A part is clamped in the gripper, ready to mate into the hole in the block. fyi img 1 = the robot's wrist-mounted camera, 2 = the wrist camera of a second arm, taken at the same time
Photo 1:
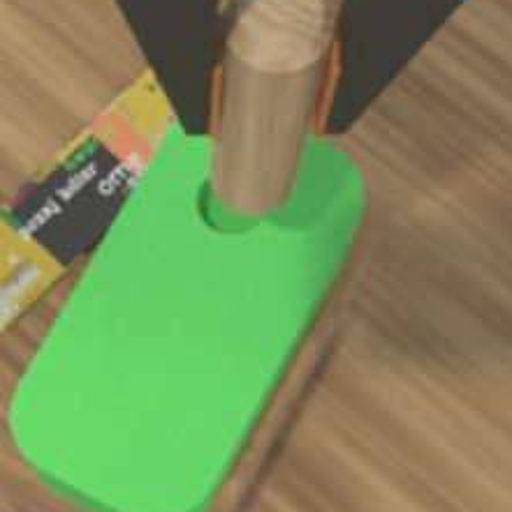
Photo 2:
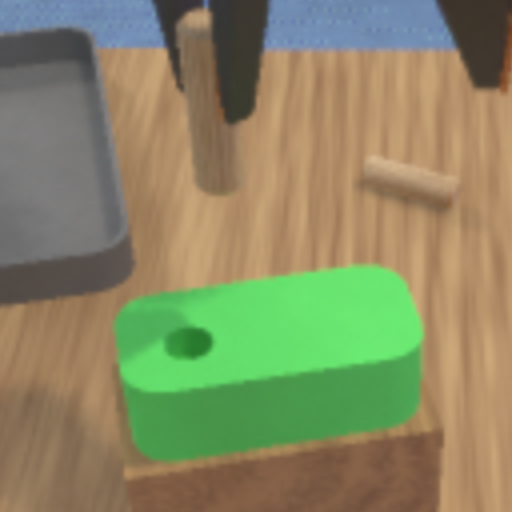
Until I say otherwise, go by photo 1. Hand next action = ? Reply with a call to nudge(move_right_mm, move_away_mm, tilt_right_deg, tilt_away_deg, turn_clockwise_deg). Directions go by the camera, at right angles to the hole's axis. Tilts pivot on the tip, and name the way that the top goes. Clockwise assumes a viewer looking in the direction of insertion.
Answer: nudge(-2.5, 14.2, 0, 0, 0)
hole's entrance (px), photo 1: (232, 201)
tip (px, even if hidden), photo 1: (251, 179)
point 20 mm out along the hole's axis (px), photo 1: (239, 148)
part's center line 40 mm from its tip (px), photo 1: (280, 15)
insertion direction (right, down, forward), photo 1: [0.05, 0.17, 0.98]
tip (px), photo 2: (221, 185)
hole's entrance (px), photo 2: (188, 343)
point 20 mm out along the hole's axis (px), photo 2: (180, 279)
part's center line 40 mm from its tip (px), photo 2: (204, 20)
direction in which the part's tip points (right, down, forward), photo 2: [0.01, 0.68, 0.73]
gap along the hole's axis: 39.5 mm
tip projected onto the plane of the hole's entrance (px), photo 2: (234, 317)
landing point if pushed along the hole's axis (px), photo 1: (235, 278)
